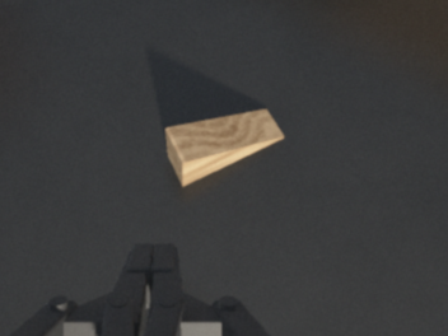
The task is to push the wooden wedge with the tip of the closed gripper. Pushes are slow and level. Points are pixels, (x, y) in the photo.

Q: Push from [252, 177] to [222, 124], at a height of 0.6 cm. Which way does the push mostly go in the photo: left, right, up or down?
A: up

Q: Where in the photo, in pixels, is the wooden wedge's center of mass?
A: [213, 145]

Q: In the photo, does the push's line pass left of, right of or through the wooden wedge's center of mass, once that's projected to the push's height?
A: Right of it

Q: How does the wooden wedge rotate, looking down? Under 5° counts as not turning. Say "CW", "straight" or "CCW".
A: CCW
